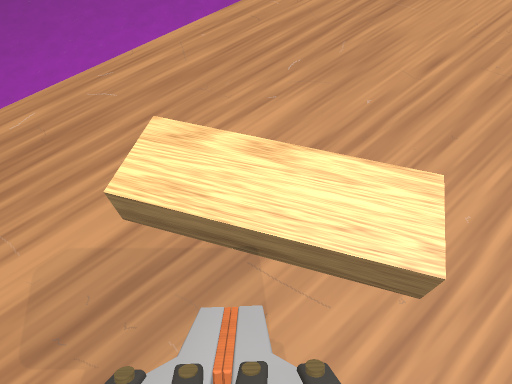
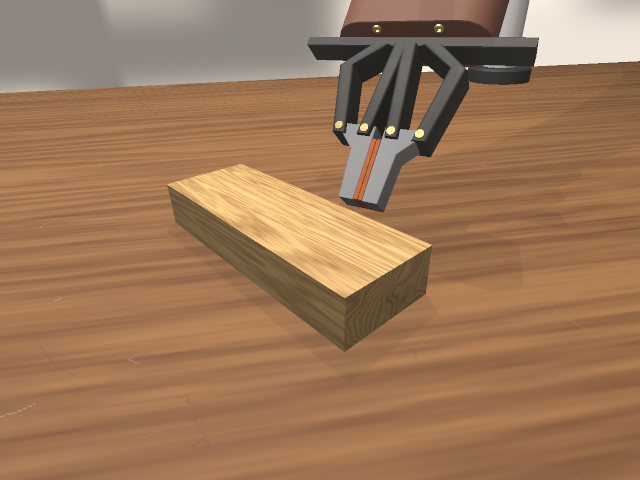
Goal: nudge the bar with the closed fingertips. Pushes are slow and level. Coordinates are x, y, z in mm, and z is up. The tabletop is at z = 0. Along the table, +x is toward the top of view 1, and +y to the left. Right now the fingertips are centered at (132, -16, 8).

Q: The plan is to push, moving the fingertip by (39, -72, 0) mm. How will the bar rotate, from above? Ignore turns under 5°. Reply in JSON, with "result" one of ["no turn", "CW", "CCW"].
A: {"result": "CCW"}

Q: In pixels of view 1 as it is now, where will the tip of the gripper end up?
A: (410, 225)

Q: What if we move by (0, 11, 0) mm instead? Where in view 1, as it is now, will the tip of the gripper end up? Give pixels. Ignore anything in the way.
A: (202, 326)
